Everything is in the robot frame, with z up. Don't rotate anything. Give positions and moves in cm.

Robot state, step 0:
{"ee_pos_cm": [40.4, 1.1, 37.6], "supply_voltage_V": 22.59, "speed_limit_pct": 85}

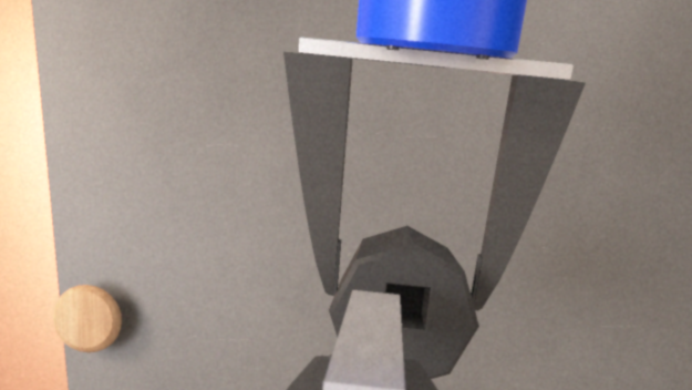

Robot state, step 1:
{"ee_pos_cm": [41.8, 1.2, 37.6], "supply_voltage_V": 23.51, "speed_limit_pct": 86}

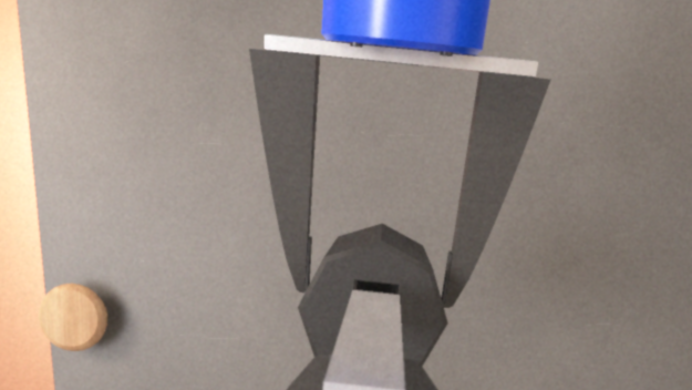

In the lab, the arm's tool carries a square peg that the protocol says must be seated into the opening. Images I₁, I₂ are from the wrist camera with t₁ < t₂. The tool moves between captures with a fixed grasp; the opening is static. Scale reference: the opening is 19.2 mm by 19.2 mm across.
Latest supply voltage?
23.51 V

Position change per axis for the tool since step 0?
[1.4, 0.1, 0.0]

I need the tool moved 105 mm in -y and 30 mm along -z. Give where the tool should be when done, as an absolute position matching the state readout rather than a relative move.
[41.8, -9.3, 34.6]
